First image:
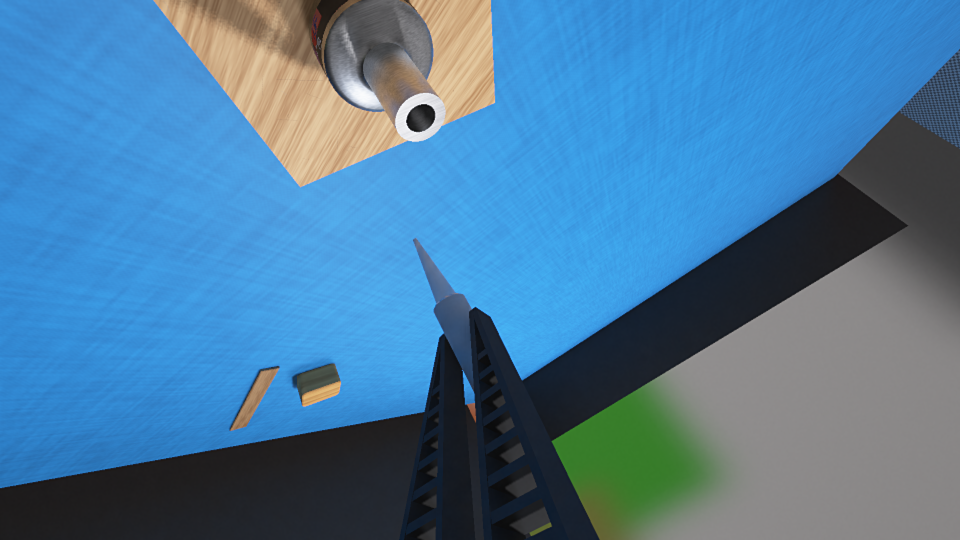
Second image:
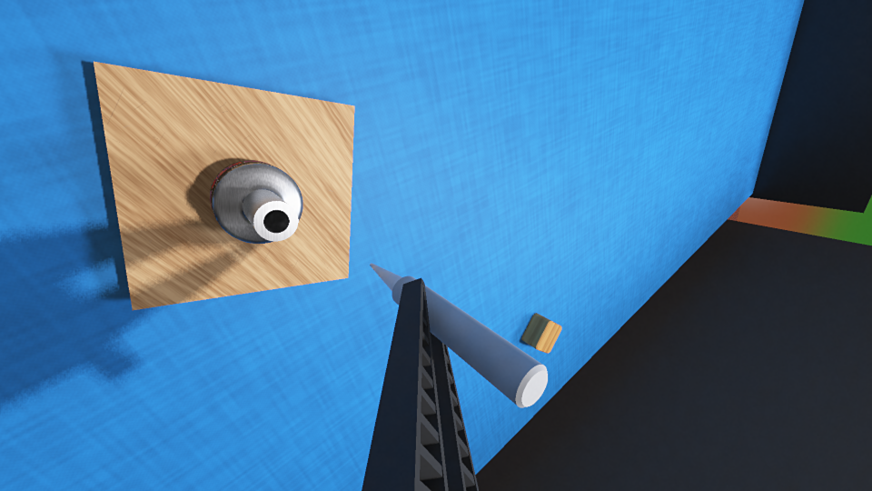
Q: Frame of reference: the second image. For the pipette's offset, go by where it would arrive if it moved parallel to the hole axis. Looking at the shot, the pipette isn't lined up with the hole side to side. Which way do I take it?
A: Left
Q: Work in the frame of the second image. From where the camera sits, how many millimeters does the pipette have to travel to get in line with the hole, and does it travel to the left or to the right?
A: 33 mm, to the left
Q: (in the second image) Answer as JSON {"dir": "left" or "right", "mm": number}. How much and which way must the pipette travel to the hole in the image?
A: {"dir": "left", "mm": 33}
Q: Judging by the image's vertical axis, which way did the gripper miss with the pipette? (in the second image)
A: Down
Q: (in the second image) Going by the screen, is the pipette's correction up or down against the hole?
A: The correction is up on the screen.
